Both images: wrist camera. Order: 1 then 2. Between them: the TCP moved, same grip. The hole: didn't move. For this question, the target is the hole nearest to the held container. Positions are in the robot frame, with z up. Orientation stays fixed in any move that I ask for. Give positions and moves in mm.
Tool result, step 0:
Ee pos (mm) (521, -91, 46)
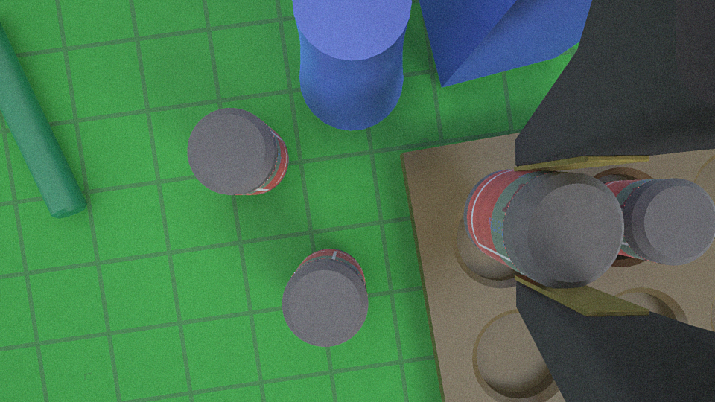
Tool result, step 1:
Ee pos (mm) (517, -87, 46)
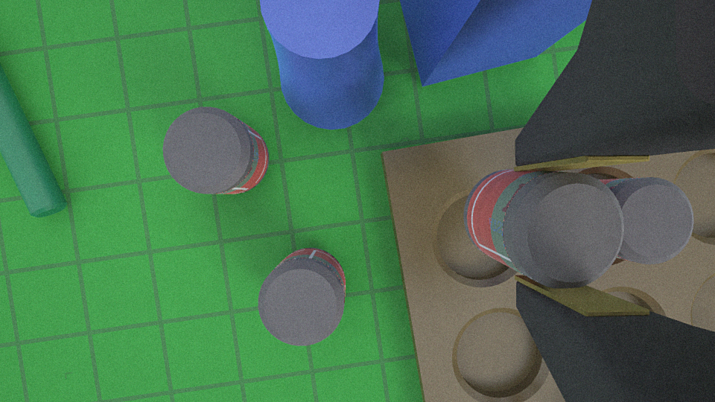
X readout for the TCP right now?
517
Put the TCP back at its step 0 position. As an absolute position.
(521, -91, 46)
